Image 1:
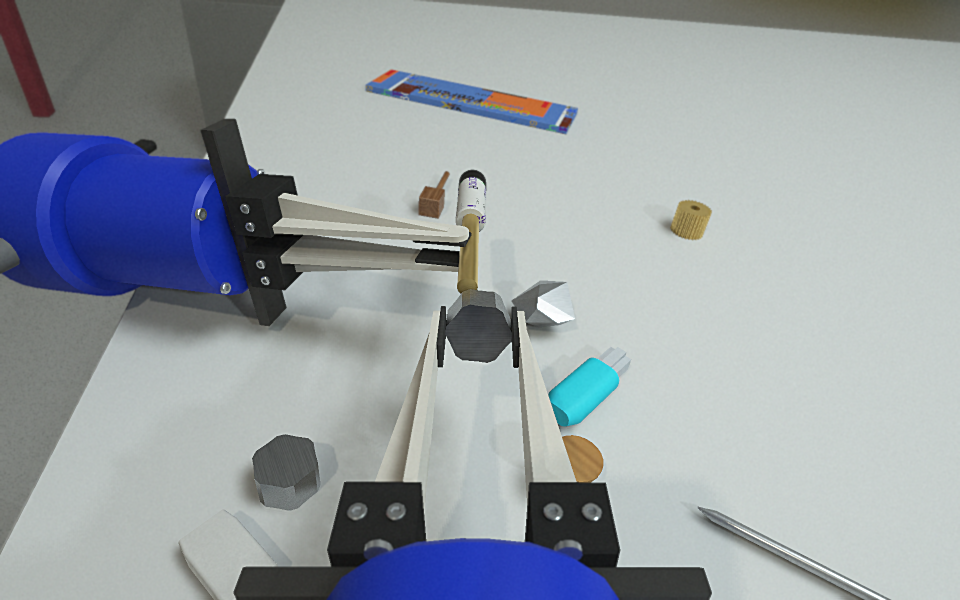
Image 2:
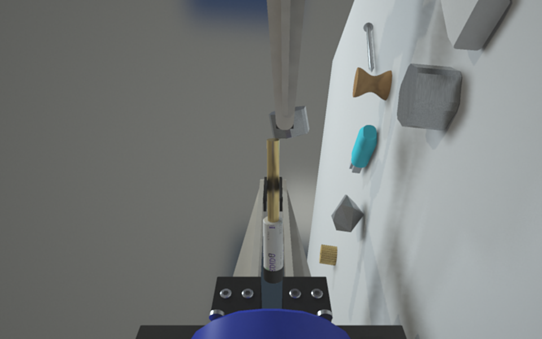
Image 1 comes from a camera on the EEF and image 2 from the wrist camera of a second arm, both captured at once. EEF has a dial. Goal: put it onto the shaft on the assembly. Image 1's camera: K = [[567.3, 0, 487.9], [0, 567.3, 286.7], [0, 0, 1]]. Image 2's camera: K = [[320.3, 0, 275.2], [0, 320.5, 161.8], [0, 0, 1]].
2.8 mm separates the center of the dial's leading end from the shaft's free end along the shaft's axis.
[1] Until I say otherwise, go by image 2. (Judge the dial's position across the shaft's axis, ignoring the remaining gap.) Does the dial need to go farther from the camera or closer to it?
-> Closer to the camera, by 4 mm.

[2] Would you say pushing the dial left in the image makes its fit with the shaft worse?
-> No

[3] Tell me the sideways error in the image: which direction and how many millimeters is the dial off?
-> Right, 11 mm

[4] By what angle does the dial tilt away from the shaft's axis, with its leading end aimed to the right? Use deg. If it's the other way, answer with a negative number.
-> 11

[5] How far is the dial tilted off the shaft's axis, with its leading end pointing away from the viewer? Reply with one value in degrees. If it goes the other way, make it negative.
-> -1
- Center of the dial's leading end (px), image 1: (478, 316)
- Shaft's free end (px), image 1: (467, 287)
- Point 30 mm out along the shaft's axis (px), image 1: (464, 339)
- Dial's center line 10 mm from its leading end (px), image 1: (478, 328)
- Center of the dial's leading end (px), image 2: (291, 133)
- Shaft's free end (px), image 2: (273, 139)
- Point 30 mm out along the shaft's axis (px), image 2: (272, 87)
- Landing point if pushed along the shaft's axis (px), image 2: (291, 138)
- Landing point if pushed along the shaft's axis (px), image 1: (478, 312)
